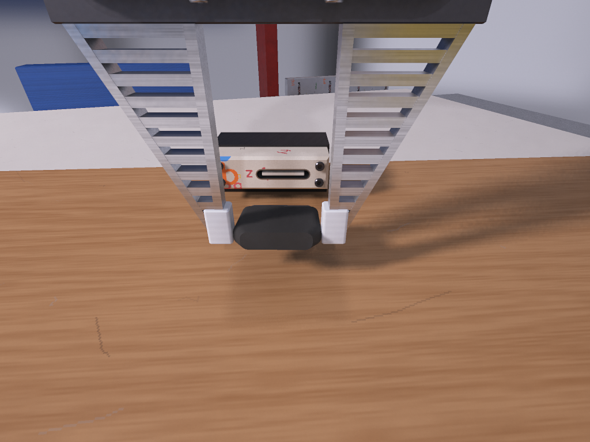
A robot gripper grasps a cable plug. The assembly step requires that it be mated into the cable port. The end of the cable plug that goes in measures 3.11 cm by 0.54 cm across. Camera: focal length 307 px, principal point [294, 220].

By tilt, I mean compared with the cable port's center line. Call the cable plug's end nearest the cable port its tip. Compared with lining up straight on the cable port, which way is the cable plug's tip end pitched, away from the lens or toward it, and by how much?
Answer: Away from the lens, 10°
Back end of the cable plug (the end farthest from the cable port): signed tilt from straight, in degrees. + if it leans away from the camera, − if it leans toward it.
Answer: -10°
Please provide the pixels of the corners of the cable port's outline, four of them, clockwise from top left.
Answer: [256, 170], [308, 170], [308, 178], [257, 178]
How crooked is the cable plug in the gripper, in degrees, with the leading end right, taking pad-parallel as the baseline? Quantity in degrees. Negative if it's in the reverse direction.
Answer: 1
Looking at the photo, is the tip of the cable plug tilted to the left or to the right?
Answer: To the right.
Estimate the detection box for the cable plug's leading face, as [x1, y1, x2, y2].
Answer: [250, 204, 311, 215]
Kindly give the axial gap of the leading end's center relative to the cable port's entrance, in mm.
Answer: 37.4
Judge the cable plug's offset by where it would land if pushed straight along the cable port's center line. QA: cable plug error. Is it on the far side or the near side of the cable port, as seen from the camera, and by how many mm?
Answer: Far side, 2.6 mm
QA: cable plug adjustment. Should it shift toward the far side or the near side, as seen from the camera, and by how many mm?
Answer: Near side, 2.6 mm
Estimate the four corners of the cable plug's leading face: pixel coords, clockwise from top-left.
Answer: [250, 204], [311, 204], [311, 215], [250, 214]
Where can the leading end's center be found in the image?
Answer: [281, 209]
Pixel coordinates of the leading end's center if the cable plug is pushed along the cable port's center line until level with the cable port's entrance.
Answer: [283, 178]
